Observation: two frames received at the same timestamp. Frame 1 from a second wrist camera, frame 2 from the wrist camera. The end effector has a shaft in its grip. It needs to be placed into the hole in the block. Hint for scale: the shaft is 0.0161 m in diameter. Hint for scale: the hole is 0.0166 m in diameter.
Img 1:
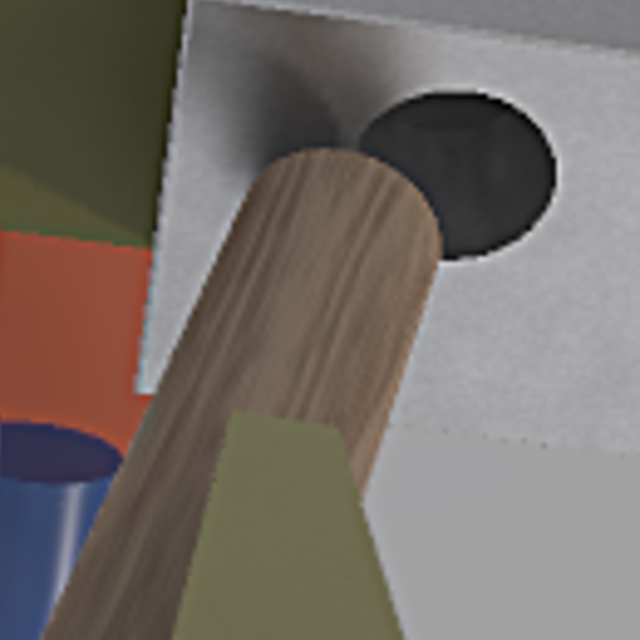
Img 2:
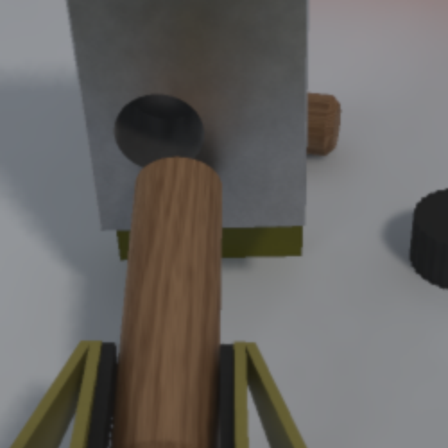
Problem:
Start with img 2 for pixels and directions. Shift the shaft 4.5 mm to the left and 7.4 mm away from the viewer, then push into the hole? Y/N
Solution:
No. That move goes the wrong way. Tilt the shaft's back end 12 deg toward the viewer, pivoting on its tip. Shift the shaft 4.5 mm to the left and 7.4 mm toward the viewer. Then slide it straight in.
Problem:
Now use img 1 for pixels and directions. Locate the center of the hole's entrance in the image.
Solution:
(452, 177)
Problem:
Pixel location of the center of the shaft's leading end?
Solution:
(345, 222)
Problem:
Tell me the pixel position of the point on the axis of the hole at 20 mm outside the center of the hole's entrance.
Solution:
(459, 337)
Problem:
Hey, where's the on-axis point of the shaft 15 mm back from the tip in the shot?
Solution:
(301, 334)
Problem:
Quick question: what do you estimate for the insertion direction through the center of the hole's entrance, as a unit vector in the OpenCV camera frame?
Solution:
[0.01, -0.59, 0.81]
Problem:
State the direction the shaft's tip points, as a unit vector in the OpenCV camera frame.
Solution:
[0.21, -0.54, 0.81]
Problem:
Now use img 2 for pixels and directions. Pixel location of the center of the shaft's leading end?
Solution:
(179, 179)
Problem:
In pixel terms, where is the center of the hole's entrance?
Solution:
(159, 133)
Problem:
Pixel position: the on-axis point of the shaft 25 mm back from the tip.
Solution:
(173, 288)
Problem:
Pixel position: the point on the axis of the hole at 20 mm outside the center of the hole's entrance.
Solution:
(151, 198)
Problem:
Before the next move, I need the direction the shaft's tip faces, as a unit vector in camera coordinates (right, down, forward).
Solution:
[0.02, -0.75, 0.66]
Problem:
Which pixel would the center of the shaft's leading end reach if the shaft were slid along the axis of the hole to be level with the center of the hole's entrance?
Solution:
(179, 169)
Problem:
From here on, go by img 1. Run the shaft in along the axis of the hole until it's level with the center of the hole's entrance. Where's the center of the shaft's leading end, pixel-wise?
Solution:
(345, 196)
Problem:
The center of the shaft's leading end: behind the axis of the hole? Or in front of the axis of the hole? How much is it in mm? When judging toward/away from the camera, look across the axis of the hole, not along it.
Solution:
1.8 mm behind
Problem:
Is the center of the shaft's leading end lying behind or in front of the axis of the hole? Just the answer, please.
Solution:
Behind
